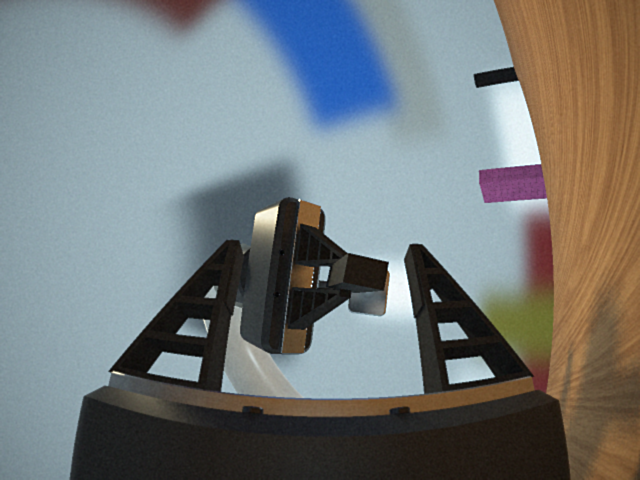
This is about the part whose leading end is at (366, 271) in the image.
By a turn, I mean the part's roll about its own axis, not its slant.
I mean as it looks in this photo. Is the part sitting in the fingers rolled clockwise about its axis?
yes
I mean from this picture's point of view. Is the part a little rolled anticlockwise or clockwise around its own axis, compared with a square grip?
clockwise
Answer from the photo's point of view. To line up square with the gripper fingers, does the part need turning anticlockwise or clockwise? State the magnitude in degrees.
5.5° anticlockwise
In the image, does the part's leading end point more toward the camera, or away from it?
toward
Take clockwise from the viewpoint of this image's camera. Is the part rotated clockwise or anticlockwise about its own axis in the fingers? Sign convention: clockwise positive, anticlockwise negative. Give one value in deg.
5.5
